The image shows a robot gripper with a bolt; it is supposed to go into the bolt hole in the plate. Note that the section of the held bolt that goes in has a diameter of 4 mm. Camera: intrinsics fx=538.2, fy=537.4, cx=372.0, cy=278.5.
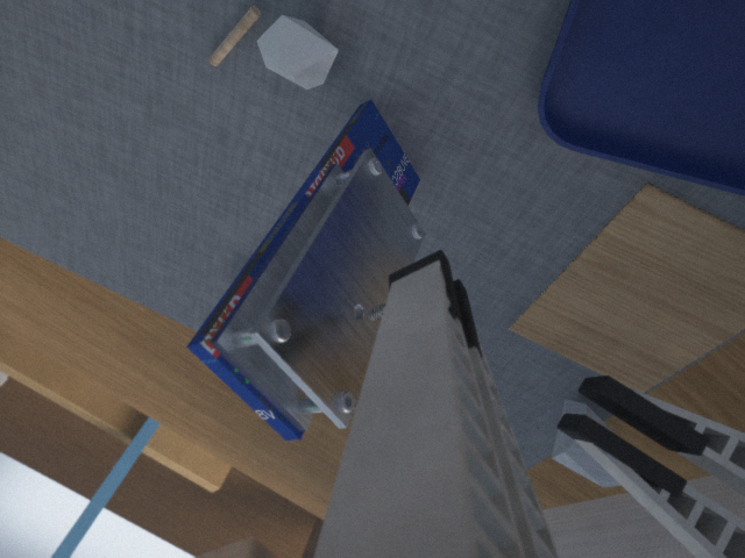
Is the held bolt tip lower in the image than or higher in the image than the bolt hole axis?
lower

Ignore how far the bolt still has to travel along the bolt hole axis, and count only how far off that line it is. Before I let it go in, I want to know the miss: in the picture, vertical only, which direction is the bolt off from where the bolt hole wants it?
Down

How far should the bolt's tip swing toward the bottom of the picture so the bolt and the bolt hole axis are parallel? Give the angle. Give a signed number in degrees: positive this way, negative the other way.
-8

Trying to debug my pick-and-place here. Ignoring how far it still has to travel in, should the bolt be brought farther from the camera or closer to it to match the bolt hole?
Farther

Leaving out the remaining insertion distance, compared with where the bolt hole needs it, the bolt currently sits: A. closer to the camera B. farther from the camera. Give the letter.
A

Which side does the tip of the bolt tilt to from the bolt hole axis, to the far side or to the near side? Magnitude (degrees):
Can't tell exactly from this view: probably between 12° to the near side and 17° to the far side. I'd look again from closer, or from another side.
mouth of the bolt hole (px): (359, 312)
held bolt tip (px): (372, 315)
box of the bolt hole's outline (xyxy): [354, 305, 364, 320]
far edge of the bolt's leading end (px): (375, 314)
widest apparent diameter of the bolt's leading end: 12 px
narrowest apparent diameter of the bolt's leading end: 8 px
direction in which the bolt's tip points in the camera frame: [-0.72, 0.34, 0.61]
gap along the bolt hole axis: 7 mm
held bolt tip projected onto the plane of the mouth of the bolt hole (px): (356, 318)
